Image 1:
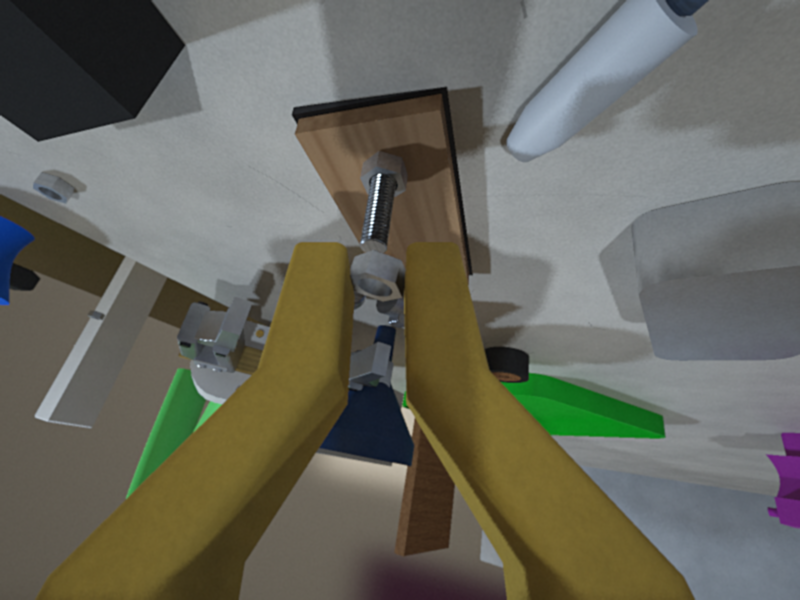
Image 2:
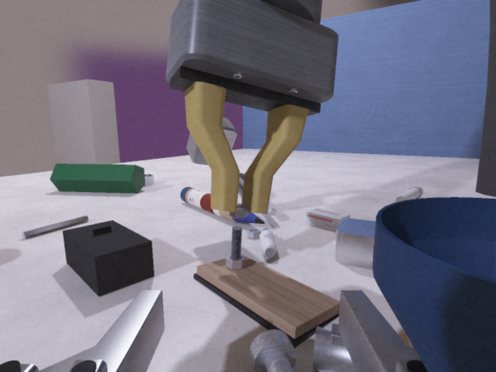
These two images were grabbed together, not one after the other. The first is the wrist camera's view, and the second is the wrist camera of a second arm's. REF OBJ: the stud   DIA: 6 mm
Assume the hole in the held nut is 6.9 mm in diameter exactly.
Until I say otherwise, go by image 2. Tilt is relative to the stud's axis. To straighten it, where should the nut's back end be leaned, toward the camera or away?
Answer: It should be leaned away from the camera.

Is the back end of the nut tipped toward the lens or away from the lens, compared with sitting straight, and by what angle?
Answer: Toward the lens, 3.9°

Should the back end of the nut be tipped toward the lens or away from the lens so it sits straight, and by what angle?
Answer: Away from the lens, 3.9°

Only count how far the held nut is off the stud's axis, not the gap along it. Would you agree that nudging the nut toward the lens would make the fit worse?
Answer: No

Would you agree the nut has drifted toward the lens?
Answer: No

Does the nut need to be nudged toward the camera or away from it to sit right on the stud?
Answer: Toward it

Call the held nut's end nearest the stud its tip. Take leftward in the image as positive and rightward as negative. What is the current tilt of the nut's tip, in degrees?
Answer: -7.8°

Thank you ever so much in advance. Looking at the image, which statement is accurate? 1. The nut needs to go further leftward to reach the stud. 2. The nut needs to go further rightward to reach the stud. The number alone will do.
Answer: 1
